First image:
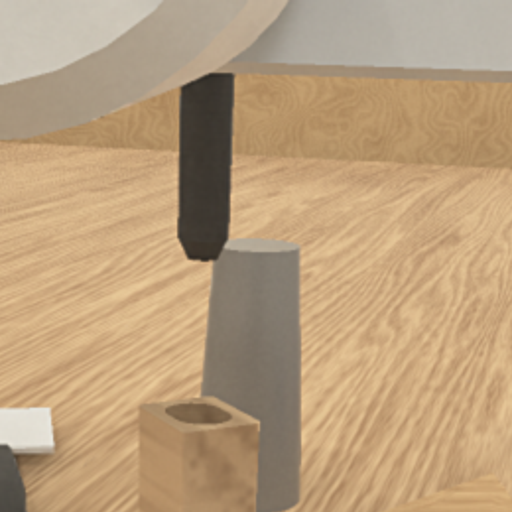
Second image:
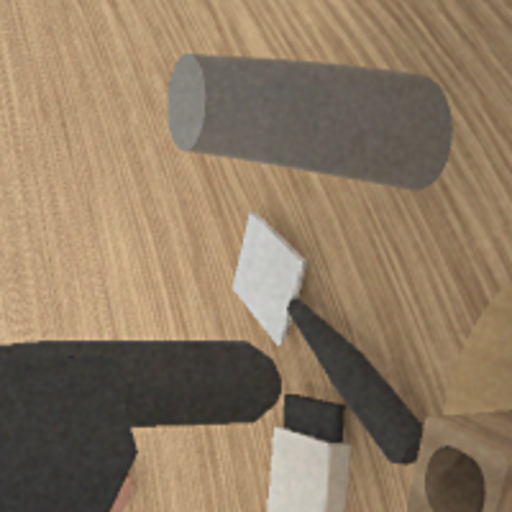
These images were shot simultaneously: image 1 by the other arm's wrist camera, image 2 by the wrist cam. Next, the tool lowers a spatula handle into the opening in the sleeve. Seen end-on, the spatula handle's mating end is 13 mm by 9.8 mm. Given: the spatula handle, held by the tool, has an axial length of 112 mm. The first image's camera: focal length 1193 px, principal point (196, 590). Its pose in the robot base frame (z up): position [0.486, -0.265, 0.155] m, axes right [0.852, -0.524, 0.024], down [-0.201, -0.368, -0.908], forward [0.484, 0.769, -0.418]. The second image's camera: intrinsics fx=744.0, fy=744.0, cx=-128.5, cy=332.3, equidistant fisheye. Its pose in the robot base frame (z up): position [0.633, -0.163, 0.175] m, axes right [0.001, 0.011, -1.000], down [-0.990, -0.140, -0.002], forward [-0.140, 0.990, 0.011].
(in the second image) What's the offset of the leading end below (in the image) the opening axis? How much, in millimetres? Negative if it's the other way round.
-17

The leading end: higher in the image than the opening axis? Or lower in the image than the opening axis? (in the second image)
Higher

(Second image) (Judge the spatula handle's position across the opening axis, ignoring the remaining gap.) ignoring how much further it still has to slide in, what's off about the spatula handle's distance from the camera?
it's too far

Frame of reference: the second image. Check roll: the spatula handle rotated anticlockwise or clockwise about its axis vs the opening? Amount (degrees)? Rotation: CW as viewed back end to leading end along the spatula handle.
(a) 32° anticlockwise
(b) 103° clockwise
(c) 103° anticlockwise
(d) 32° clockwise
d
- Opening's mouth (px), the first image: (198, 413)
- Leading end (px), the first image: (203, 258)
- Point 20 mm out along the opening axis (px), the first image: (201, 304)
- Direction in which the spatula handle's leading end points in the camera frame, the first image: [-0.02, 0.91, 0.42]
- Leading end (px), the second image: (270, 381)
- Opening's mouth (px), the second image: (453, 487)
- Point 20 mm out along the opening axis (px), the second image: (352, 499)
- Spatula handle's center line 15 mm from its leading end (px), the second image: (182, 382)
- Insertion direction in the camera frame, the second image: [1.00, 0.00, -0.01]
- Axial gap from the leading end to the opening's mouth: 24 mm
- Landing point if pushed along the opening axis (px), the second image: (390, 377)
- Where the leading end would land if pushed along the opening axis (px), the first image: (199, 381)
